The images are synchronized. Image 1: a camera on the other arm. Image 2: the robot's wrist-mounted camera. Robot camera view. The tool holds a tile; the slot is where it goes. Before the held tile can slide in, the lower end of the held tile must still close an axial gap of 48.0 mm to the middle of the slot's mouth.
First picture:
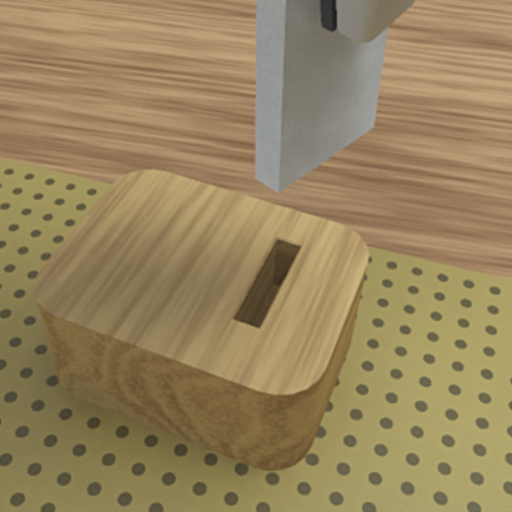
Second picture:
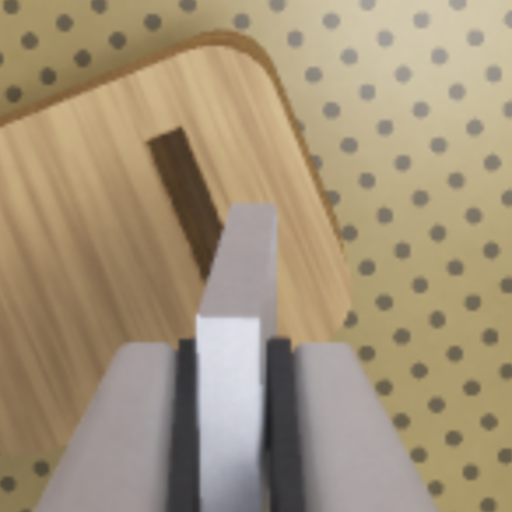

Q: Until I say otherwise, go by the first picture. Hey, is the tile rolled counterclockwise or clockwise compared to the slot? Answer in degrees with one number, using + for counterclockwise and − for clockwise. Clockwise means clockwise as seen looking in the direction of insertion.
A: -22
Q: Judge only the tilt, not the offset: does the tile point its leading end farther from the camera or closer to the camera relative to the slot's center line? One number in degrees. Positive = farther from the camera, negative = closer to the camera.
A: -1
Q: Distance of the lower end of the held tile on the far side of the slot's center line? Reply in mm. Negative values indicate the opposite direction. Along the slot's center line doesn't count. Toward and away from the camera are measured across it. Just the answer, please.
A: -8.2
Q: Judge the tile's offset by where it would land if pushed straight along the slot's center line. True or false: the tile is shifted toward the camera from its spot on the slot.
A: True
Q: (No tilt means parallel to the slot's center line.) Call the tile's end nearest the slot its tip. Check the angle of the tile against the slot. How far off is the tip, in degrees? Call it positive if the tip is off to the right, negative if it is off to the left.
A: +2°
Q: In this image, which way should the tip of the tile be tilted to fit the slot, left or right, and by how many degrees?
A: Left, 2 degrees
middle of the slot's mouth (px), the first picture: (269, 279)
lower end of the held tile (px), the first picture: (316, 152)
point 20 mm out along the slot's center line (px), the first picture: (273, 222)
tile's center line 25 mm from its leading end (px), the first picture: (326, 36)
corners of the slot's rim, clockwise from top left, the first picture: (277, 237), (301, 245), (259, 327), (233, 318)
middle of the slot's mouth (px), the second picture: (195, 210)
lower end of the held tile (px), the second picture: (254, 306)
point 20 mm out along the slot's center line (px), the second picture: (187, 240)
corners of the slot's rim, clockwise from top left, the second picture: (146, 141), (181, 127), (244, 279), (209, 293)
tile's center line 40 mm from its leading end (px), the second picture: (234, 434)
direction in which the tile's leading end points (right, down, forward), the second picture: [0.08, -0.11, 0.99]
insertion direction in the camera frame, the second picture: [0.04, -0.10, 0.99]
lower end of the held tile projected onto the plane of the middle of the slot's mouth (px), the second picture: (258, 220)
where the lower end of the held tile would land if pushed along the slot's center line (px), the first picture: (298, 308)
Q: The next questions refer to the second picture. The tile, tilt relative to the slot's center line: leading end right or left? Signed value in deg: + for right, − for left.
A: +2
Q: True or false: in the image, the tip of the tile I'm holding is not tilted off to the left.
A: True
